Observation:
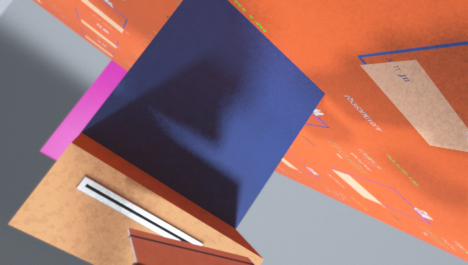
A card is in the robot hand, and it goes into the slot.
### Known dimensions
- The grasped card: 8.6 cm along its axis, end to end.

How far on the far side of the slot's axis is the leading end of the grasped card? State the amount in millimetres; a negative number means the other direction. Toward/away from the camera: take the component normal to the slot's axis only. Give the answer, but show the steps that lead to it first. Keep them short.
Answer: Tip at (193, 244), slot at (145, 218)
Gap along the axis ≈ 13.3 mm
Pushed straight in, it lands at (186, 231)
Its miss has a component of 29.5 px to the far side
Scale that way ≈ 2.17 px/mm
Offset = 29.5 / 2.17 = 13.6 mm
=> 13.6
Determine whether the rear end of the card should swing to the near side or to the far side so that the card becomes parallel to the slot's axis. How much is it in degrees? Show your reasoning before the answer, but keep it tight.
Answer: If it were straight, the card would be seen about 29° from end-on
It's seen about 32° from end-on
Its rear end leans 32 - 29 = 3° to the far side, so its tip points to the near side
=> Near side, 3°
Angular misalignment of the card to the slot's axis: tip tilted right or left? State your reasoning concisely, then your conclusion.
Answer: Tip at (193, 244)
10 mm back along its center line: (201, 256)
If it were straight, that would be at (199, 256)
The difference has a component of 1.2 px right
At about 2.79 px/mm, that's 1.2 / 2.79 = 0.4 mm
Its rear end leans asin(0.4 / 10) = 2° that way, so its tip points left
=> Left
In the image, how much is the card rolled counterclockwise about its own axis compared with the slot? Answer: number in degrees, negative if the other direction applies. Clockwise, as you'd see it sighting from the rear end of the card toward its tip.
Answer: 13
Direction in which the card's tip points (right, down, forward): [-0.41, -0.13, 0.90]
